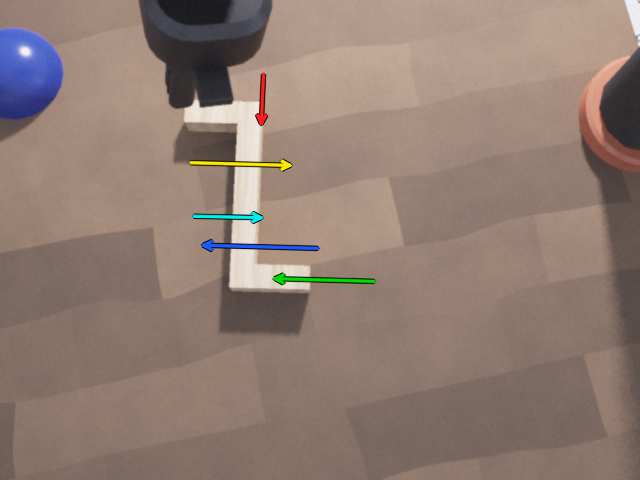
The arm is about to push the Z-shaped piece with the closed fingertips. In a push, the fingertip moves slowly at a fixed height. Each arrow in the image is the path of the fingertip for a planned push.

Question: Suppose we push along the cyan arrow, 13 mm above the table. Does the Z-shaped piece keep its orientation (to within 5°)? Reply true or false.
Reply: false
